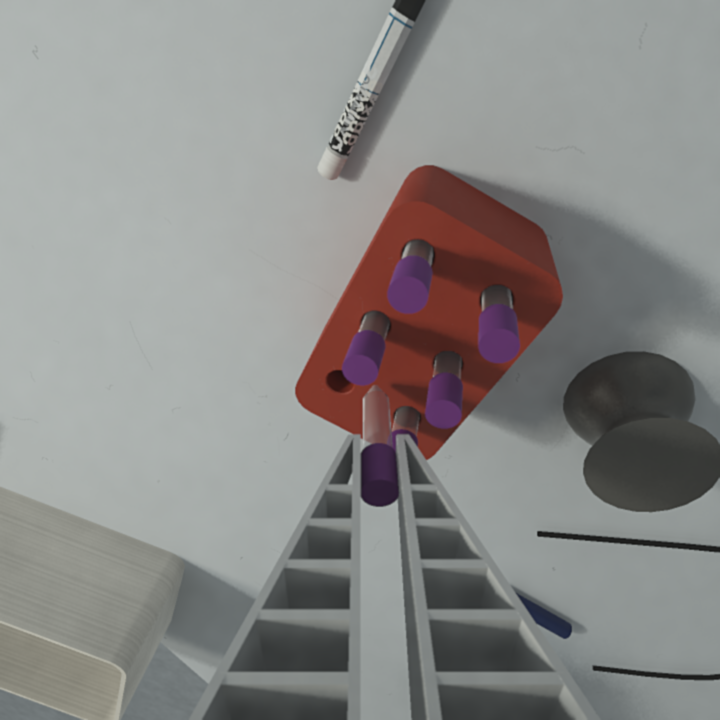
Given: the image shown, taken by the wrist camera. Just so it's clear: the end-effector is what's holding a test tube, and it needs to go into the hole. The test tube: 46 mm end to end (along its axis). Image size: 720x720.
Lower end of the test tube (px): (375, 387)
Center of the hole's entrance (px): (340, 382)
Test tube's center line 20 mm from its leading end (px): (377, 427)
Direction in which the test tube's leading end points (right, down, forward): [0.00, -0.56, 0.83]
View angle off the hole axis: 37°
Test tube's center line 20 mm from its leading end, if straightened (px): (364, 426)
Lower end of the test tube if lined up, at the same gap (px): (337, 389)
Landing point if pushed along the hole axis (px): (377, 380)
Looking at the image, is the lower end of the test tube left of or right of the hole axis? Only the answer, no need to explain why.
Right
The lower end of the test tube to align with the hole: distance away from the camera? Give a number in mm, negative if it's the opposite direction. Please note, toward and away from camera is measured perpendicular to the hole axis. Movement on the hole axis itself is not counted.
6
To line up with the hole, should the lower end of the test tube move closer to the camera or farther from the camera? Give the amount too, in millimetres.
6 mm farther
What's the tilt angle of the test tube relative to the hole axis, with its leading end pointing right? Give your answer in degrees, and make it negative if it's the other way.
-10
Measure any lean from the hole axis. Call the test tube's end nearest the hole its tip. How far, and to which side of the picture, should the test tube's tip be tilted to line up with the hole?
10° to the right
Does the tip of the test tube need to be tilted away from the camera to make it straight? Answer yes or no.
no
